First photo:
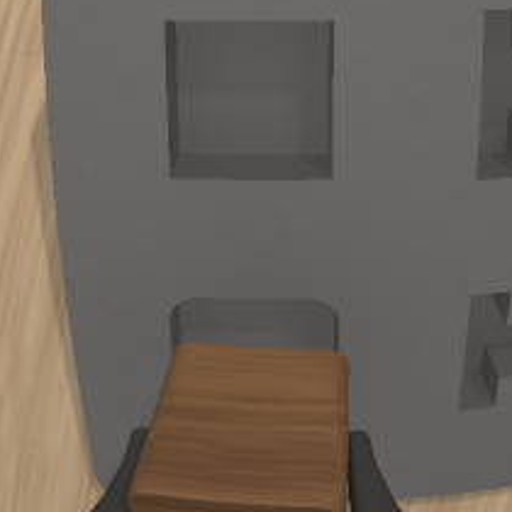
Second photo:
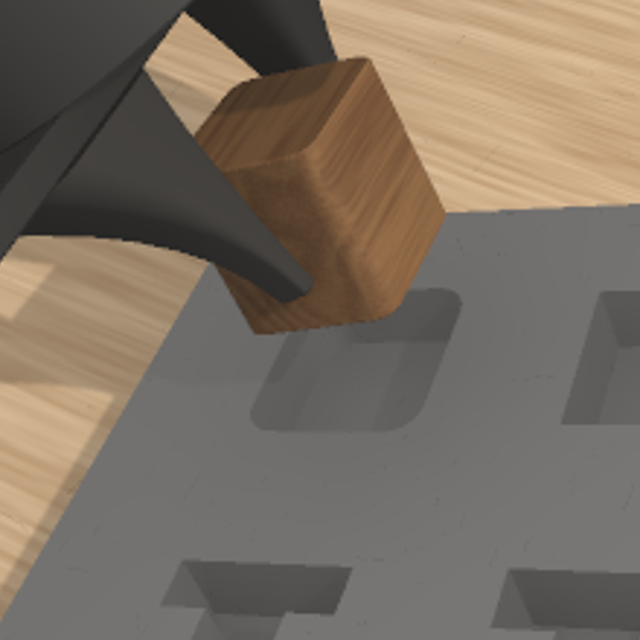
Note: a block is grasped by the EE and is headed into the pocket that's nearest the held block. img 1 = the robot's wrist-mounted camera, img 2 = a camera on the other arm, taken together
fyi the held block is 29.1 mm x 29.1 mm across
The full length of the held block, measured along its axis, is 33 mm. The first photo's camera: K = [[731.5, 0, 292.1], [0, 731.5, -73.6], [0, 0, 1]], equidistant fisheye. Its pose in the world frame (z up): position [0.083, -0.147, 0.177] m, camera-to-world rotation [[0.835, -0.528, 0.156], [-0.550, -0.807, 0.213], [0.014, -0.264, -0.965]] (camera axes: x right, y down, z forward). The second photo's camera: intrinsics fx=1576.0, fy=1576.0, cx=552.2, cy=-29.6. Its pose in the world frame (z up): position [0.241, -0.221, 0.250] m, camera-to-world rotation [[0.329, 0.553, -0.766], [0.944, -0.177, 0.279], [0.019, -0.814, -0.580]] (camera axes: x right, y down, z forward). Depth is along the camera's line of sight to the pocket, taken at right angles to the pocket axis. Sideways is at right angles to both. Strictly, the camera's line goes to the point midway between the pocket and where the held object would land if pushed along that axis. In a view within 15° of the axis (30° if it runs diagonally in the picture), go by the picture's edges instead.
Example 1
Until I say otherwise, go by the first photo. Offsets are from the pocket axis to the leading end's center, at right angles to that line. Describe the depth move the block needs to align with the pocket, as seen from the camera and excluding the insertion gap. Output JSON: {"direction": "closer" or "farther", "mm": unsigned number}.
{"direction": "farther", "mm": 8.2}

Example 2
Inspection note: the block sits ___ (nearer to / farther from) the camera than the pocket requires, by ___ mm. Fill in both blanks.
Nearer to, 8.2 mm

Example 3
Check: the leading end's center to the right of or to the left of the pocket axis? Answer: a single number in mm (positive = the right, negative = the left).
+1.6

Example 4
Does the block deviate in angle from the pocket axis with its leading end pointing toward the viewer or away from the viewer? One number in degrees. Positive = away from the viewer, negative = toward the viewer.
-7.4

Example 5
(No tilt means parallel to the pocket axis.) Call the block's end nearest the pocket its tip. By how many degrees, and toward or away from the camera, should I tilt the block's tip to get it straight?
7.4 degrees, away from the camera.

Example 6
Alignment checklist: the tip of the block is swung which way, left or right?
right

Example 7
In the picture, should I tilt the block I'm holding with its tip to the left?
Yes

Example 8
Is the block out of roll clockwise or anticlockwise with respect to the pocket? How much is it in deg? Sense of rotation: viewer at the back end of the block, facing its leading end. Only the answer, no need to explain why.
0.0°
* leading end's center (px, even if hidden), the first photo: (262, 403)
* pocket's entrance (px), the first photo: (255, 365)
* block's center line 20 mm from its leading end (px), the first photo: (248, 490)
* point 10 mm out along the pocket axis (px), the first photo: (253, 394)
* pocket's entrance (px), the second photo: (357, 357)
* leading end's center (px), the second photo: (351, 272)
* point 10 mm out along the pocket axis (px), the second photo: (339, 317)
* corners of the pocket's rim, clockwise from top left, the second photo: (309, 291), (469, 287), (413, 432), (239, 430)
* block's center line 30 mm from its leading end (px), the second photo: (276, 128)
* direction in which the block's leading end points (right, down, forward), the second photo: [0.36, 0.85, 0.38]
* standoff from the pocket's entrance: 22.8 mm
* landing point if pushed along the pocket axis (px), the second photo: (394, 365)
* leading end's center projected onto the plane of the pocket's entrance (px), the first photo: (264, 334)
